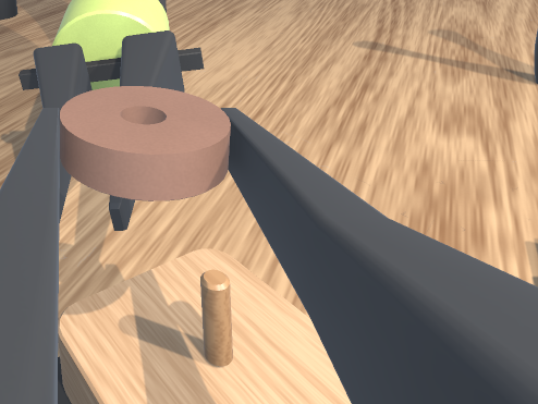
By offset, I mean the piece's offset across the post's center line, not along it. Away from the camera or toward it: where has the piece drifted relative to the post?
Toward it
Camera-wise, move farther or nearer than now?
Farther
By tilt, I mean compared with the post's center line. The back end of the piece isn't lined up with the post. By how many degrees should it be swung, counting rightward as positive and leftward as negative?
-5°
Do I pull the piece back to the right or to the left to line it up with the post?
right
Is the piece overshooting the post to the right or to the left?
left
